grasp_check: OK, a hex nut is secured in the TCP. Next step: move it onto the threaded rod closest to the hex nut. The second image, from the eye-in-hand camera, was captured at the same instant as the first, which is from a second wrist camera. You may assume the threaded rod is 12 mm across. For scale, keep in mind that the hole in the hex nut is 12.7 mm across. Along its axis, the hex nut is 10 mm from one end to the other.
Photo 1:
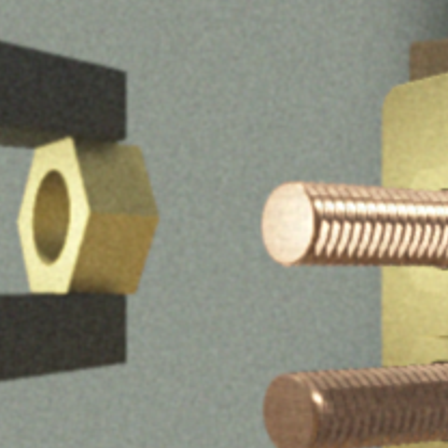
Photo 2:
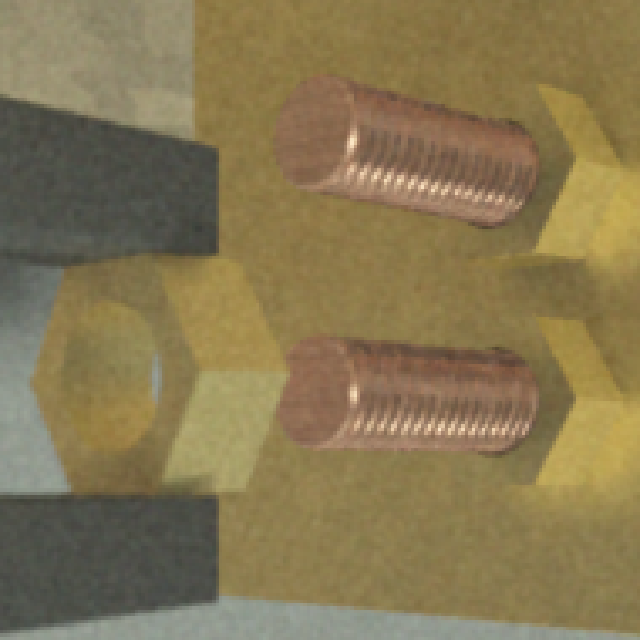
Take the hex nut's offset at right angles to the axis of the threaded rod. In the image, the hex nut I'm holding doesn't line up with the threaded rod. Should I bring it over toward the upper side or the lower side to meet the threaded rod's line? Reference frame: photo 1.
upper
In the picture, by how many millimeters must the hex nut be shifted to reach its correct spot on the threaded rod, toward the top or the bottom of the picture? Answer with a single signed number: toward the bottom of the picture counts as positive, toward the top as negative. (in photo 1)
-1 mm
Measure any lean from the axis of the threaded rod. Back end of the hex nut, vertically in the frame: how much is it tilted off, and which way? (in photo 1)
2°, up
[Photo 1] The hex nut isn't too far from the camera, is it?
Yes, it is.
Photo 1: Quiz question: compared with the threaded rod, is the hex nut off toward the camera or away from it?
Away from it
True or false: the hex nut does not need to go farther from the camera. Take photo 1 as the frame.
True
